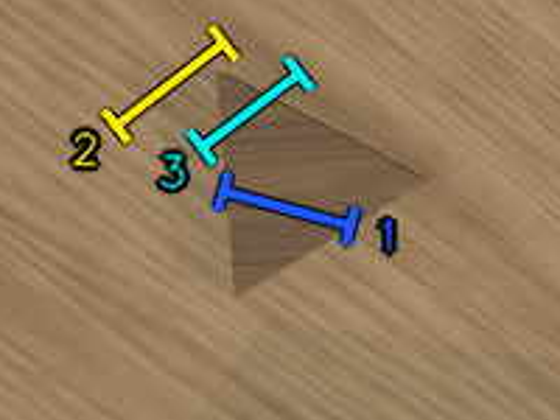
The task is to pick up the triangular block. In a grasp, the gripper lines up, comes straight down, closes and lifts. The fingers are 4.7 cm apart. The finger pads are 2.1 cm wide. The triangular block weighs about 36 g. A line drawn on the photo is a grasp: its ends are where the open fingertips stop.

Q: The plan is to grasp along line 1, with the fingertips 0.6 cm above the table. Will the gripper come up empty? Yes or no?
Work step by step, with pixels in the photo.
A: Open fingertips: (223, 191) and (350, 226)
Way in: a finger hits the triangular block at (354, 225).
Answer: Yes
